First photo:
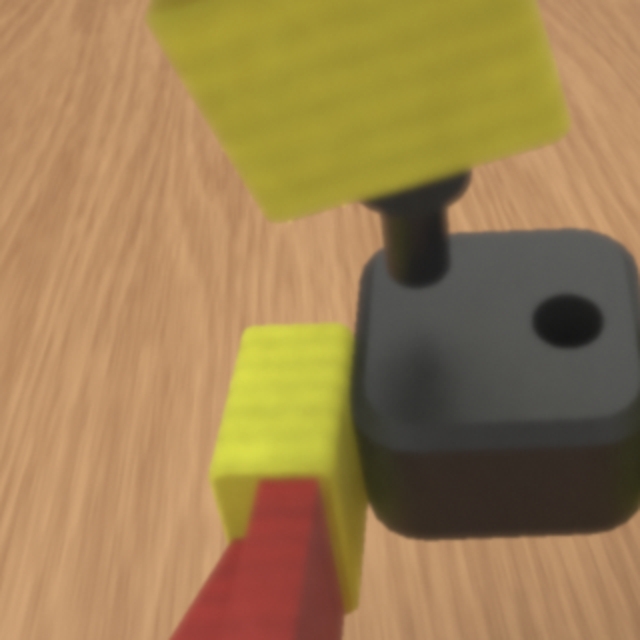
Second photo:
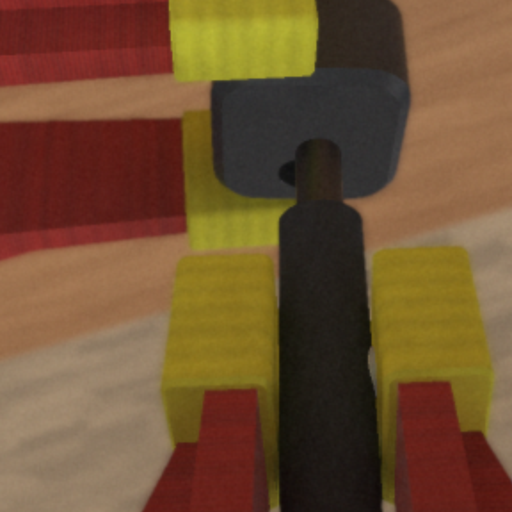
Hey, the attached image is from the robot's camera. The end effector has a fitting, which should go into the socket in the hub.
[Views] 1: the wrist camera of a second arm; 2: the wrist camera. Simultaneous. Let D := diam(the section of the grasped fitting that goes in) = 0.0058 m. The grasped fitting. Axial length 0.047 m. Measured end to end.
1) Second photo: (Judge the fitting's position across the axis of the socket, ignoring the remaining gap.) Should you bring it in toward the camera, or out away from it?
Out away from it

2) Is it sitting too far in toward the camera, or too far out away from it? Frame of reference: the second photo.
Too far in toward the camera

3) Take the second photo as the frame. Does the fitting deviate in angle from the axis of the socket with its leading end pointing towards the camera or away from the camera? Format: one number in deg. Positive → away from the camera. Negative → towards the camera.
-0.8

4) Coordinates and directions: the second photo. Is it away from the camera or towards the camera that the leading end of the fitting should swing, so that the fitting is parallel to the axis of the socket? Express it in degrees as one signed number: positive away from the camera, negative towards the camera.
0.8
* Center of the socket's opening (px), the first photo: (567, 320)
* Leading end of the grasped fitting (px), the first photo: (418, 266)
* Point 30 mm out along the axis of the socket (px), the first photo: (574, 51)
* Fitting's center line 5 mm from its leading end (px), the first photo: (415, 225)
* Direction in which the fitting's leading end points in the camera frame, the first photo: [0.02, 0.76, 0.65]
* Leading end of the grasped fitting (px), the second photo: (317, 151)
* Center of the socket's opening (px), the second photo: (301, 173)
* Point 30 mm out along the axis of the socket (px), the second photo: (304, 373)
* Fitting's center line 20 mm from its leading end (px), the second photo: (323, 293)
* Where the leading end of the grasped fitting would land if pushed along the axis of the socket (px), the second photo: (316, 112)
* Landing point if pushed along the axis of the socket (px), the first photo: (424, 314)
